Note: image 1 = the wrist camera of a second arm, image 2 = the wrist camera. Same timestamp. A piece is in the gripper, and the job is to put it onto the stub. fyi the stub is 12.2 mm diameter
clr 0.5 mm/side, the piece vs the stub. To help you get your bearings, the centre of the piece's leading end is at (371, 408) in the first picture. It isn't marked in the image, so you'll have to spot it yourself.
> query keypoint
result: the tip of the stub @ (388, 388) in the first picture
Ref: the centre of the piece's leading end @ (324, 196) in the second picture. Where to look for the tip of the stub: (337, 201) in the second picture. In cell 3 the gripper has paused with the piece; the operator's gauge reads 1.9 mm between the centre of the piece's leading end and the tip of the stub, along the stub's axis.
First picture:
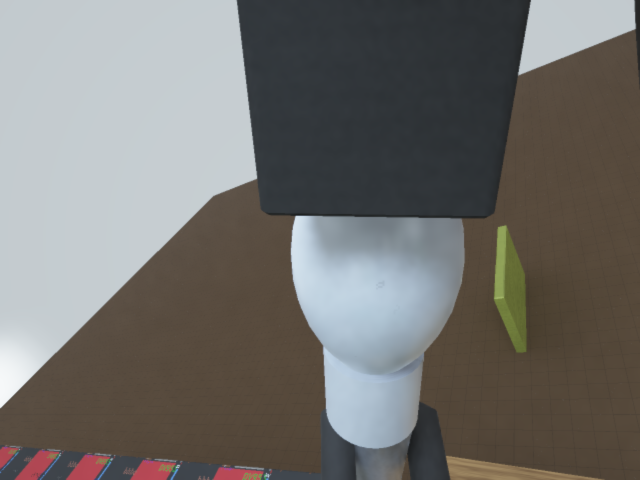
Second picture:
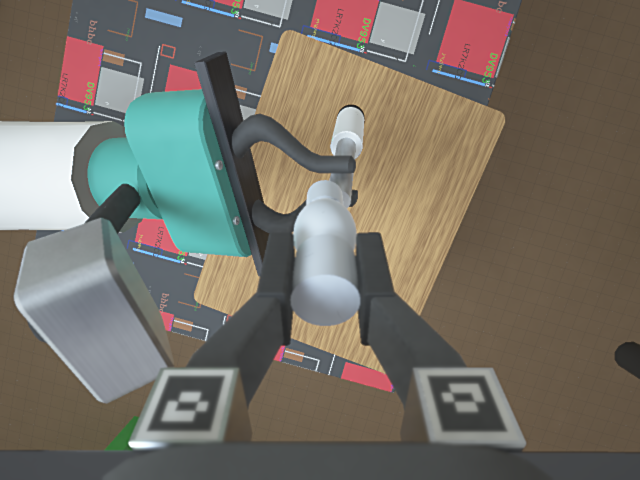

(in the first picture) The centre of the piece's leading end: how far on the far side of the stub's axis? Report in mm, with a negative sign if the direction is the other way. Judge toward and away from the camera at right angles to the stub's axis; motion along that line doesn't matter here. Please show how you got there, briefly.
The first picture: leading end at (371, 408), stub at (388, 388)
The second picture: leading end at (324, 196), stub at (337, 201)
Let g be the gap along the axis, d the offset away from the first picture's camera, and s the offset to the right in the first picture
s ≈ -2.7 mm
In the first picture it looks -4.1 mm out along the axis: 0.59 g + 0.8 d + 0.02 s = -4.1
In the second picture it looks -6.5 mm across the axis (right is positive): 1.0 d + 0.01 s = -6.5
Solving: g = 1.9 mm, d = -6.5 mm
Answer: -6.5

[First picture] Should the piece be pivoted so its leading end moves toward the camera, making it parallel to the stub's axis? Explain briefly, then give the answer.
If it were straight, the piece would be seen about 34° from end-on
It's seen about 40° from end-on
Its rear end leans 40 - 34 = 6° away from the camera, so its leading end points toward the camera
Answer: no
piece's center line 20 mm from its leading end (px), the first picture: (373, 325)
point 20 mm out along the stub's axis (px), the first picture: (399, 317)
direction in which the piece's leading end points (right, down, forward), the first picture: [0.04, 0.87, 0.48]
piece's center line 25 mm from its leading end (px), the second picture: (325, 223)
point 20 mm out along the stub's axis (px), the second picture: (334, 224)
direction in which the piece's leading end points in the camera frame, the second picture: [0.01, -0.56, 0.83]
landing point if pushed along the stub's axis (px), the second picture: (325, 194)
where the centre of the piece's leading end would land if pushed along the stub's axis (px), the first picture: (370, 414)

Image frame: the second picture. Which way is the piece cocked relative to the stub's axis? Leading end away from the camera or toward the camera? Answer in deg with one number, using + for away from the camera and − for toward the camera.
4

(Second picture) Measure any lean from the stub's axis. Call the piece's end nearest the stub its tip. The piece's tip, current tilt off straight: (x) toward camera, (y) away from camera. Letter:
y
